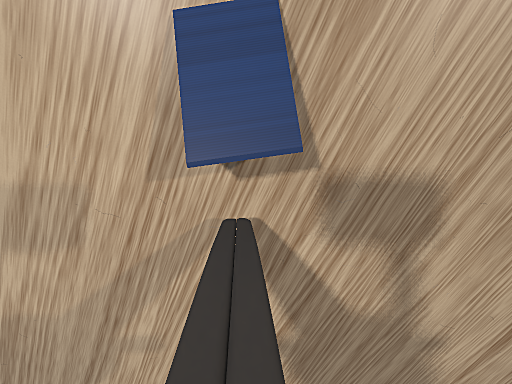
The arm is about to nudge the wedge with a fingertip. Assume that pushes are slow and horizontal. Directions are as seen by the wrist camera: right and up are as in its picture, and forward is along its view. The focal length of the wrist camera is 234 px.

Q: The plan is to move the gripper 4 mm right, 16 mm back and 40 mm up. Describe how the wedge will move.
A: It slides along with almost no turn.

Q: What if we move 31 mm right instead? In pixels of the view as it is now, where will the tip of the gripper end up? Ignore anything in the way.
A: (297, 220)

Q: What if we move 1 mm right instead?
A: (239, 220)
